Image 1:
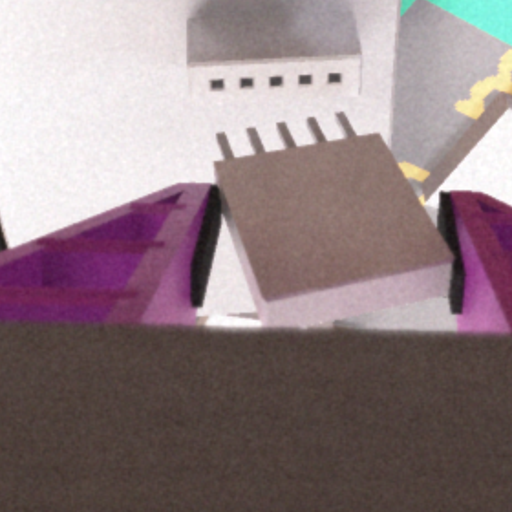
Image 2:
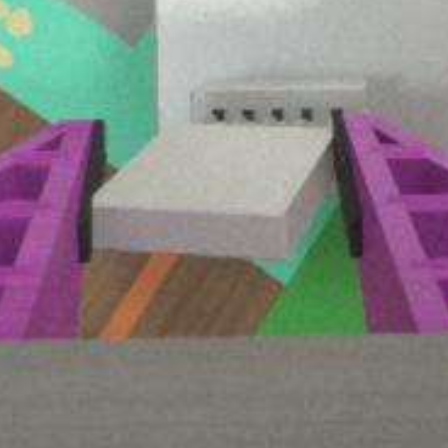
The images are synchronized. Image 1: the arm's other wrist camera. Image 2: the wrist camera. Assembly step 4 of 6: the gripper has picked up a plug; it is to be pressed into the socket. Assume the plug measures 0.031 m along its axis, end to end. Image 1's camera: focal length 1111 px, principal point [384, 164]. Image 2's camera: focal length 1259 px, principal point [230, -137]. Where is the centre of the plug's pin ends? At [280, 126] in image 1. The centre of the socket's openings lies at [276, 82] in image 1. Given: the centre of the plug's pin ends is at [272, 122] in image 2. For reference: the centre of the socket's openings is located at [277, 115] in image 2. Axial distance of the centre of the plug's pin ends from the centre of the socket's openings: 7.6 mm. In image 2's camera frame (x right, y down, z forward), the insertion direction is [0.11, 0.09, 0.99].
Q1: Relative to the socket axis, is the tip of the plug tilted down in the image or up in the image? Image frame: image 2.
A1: Up
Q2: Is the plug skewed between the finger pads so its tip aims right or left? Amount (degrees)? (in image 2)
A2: 17° right
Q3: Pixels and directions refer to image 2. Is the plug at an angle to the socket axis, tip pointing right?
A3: Yes
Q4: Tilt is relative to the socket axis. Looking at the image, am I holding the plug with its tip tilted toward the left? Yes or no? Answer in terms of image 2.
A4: No
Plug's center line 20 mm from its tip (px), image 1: [328, 227]
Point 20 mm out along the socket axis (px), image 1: [288, 205]
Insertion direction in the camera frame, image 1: [-0.13, -0.71, 0.69]
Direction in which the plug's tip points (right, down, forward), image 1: [-0.31, -0.54, 0.78]
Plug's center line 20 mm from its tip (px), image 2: [220, 186]
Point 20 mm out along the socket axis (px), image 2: [262, 136]
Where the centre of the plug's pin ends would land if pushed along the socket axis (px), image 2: [277, 115]
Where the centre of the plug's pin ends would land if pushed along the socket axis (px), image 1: [276, 82]
